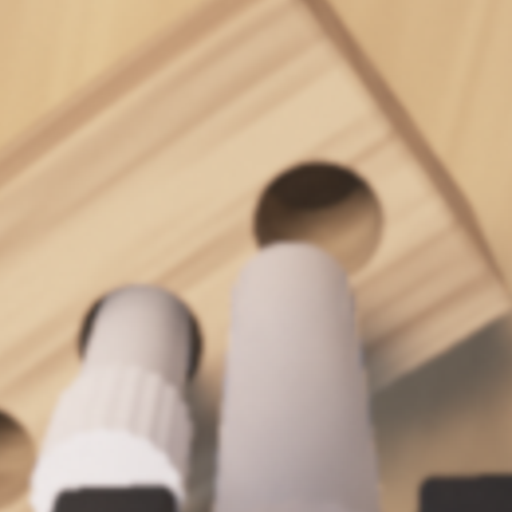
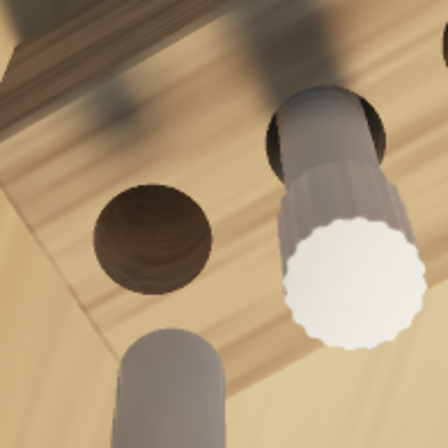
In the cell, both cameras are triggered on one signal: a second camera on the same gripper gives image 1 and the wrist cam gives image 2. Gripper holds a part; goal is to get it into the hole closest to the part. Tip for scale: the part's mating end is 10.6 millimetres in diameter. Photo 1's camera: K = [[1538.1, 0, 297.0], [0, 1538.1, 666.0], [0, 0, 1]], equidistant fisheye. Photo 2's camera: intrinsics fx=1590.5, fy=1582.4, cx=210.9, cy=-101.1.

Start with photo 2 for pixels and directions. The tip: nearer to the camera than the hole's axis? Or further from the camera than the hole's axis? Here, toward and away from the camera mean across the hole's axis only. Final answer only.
further
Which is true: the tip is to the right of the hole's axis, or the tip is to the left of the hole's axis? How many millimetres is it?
right, 3.0 mm
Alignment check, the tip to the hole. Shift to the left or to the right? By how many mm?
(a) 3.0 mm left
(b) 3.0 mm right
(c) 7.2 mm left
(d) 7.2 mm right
a
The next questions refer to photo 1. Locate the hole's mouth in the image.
(318, 223)
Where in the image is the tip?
(292, 297)
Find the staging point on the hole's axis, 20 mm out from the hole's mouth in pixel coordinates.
(323, 283)
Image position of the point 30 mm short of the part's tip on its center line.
(296, 438)
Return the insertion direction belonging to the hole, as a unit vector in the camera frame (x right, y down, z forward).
[-0.01, -0.54, 0.84]
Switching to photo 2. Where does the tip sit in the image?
(171, 372)
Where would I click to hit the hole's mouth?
(152, 240)
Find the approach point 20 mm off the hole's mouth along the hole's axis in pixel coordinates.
(146, 317)
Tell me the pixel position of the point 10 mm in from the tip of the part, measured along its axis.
(169, 424)
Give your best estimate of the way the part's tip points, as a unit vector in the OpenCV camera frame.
[0.00, -0.20, 0.98]
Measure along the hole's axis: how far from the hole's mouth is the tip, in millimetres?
28.3 mm
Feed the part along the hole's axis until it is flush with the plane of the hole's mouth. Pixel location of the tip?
(177, 254)
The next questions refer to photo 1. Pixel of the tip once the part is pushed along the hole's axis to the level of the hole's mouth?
(289, 209)
